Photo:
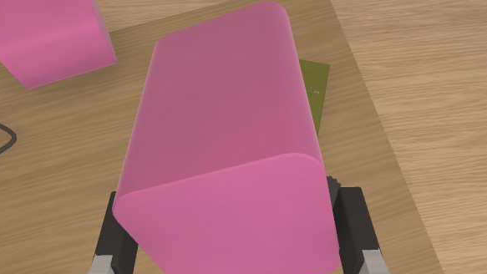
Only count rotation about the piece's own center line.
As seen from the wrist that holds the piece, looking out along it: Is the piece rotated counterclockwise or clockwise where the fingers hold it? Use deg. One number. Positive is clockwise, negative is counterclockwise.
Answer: -17
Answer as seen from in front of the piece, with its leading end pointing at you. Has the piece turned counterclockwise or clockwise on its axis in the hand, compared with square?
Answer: clockwise
